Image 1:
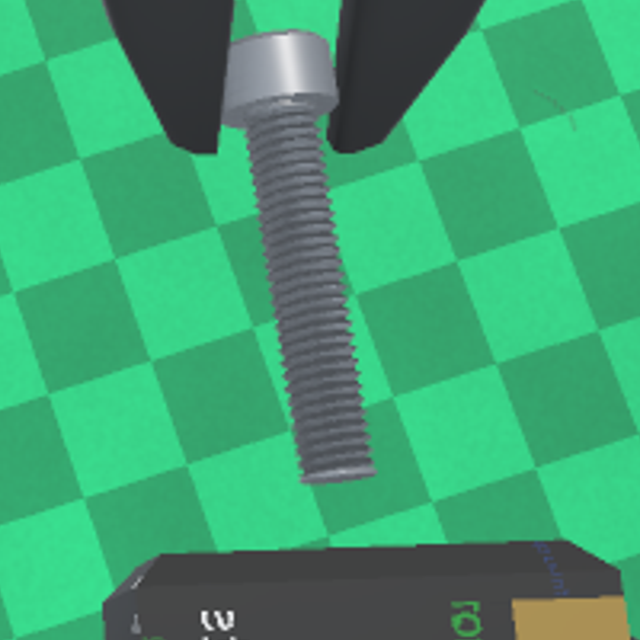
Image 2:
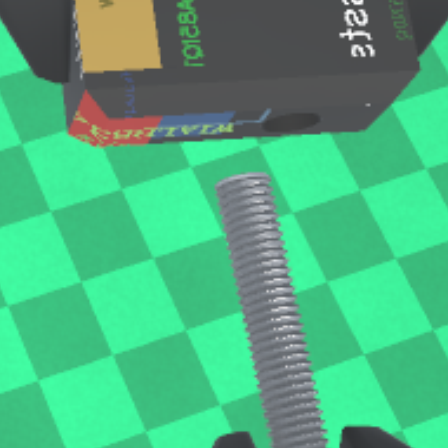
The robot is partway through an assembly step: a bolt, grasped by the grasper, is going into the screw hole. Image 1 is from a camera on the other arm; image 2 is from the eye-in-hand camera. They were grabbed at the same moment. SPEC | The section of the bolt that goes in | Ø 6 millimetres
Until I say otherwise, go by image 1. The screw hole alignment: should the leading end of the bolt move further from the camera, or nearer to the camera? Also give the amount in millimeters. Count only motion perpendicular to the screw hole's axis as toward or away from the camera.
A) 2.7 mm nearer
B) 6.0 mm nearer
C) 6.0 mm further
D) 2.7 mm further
A
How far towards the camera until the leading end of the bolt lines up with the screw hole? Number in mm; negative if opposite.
2.7
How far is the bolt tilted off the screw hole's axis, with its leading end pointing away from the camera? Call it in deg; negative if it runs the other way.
1.8
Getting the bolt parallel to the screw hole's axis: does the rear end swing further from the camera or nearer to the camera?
Further
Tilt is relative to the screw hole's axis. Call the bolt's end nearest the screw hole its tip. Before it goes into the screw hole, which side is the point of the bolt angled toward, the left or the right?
It's angled toward the right.
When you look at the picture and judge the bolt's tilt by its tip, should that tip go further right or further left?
The tip should go further left.
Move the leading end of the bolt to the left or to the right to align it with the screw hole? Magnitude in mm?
Left, 5.2 mm
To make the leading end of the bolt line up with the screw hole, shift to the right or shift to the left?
Left
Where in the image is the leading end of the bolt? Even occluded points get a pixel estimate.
(338, 479)
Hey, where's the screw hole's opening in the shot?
(273, 556)
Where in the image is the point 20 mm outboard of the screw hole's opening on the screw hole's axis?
(247, 291)
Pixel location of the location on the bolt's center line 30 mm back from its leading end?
(277, 100)
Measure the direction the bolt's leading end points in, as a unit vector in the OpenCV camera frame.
[0.09, 0.96, -0.26]
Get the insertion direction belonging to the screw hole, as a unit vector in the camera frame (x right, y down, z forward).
[0.04, 0.96, -0.27]
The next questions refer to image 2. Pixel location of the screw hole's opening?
(291, 122)
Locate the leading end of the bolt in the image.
(241, 180)
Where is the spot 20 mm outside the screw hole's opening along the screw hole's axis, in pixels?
(321, 309)
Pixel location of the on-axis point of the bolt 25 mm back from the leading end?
(293, 418)
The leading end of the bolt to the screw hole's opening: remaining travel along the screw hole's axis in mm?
5.6 mm
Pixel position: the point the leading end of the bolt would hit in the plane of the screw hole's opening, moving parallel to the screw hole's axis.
(234, 129)
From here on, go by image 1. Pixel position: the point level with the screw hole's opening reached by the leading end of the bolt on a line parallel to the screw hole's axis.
(346, 555)
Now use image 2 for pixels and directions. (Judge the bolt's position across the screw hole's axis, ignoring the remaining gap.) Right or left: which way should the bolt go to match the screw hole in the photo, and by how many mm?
Right, 5.9 mm
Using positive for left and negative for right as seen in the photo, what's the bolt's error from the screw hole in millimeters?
+5.9 mm
